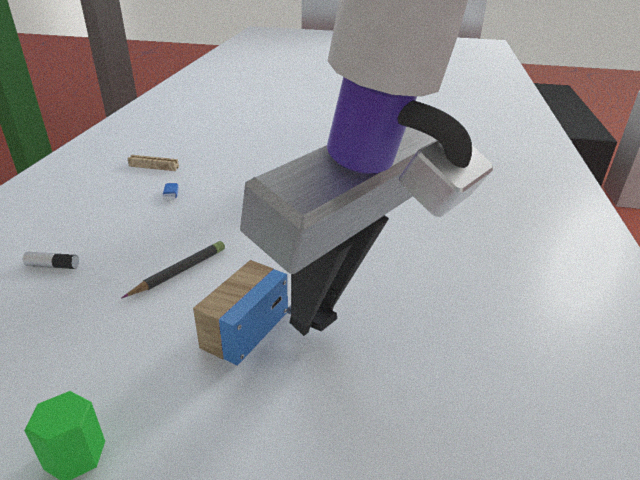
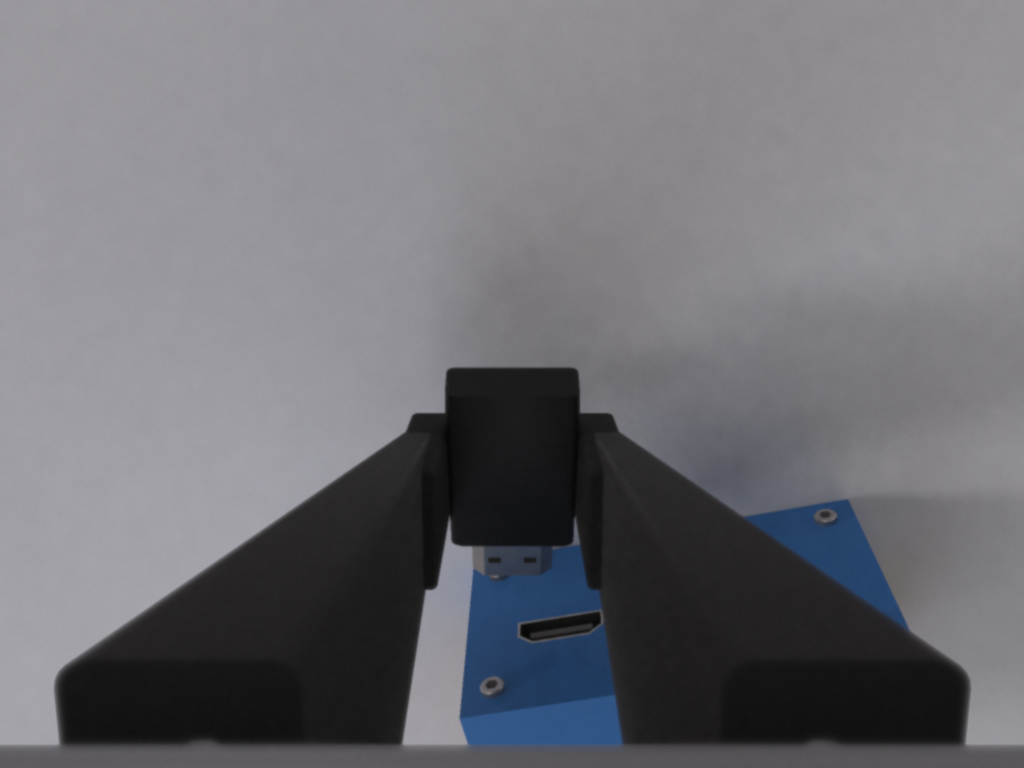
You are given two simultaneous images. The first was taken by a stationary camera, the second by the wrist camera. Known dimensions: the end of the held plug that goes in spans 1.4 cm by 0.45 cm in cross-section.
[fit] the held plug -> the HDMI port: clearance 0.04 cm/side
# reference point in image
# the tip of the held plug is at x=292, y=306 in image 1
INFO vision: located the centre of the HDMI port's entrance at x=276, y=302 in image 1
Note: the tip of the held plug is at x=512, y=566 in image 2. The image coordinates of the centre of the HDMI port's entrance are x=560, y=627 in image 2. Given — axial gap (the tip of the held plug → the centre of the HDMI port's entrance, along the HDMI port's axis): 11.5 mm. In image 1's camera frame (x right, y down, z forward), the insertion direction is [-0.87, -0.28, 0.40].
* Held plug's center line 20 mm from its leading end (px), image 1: x=308, y=313
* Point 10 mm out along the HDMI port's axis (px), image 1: x=286, y=306
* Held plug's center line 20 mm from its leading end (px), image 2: x=512, y=486
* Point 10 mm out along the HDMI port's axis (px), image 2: x=548, y=583
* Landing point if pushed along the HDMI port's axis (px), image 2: x=526, y=617
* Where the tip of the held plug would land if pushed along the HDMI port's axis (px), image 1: x=280, y=302
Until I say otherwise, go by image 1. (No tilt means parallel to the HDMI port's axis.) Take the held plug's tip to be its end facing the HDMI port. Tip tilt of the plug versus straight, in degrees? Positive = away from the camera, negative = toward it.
+18°
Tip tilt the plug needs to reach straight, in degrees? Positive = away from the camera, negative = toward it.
-18°
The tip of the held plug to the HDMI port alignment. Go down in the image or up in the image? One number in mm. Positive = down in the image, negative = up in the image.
1.5
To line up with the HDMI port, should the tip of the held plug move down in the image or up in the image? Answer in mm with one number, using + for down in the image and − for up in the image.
1.5
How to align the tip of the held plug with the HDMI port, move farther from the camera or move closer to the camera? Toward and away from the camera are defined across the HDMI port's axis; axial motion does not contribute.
Closer
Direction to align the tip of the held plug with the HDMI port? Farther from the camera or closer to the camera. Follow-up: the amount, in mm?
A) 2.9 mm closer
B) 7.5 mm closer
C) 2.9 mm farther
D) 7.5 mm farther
B
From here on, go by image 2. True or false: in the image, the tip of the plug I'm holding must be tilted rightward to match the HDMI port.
True
